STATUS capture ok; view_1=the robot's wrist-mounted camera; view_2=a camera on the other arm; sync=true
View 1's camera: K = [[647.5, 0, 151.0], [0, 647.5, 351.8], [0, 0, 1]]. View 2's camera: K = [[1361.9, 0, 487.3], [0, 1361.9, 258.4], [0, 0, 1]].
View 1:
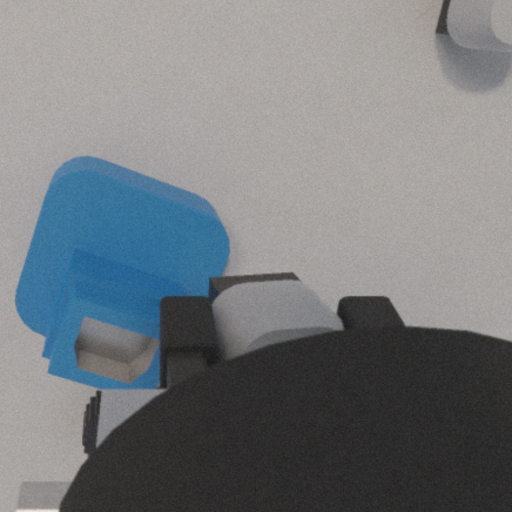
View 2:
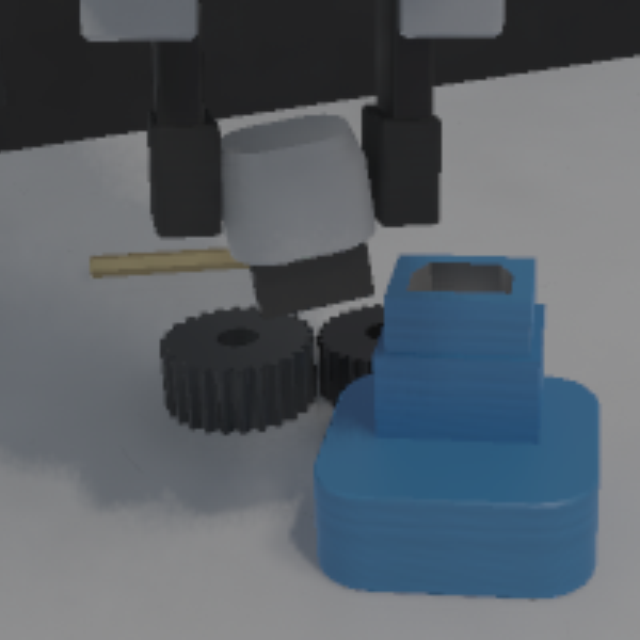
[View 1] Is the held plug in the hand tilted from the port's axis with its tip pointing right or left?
left
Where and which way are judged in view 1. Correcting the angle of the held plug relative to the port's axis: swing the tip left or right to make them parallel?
right
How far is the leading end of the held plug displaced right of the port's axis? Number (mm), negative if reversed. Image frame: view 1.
34.5
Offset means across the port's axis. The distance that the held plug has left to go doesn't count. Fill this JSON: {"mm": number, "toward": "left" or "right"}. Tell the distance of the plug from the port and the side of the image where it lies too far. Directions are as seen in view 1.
{"mm": 34.5, "toward": "right"}
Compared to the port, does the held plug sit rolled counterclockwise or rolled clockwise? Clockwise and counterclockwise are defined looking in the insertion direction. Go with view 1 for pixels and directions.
counterclockwise
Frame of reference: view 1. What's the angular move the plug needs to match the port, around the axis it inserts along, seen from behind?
21 degrees clockwise
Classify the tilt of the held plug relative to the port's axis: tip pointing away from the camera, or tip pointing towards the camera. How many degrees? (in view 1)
towards, 3°
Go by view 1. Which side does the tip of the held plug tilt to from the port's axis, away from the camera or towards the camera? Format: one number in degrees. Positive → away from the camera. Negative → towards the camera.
-3
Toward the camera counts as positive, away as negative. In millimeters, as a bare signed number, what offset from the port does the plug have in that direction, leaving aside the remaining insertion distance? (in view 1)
9.3
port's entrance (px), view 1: x=113, y=352
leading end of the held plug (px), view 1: x=248, y=302
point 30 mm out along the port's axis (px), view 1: x=113, y=419
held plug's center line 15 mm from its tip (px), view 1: x=269, y=332
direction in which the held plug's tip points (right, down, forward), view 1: [-0.16, -0.49, 0.86]
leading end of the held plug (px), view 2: x=312, y=293
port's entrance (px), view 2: x=462, y=277
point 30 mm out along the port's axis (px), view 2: x=461, y=129
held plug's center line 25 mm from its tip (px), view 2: x=288, y=159
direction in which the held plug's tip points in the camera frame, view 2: [0.11, 0.92, 0.38]
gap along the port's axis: 7.4 mm
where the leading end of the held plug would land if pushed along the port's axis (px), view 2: x=314, y=331
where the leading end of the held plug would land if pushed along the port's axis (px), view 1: x=243, y=290
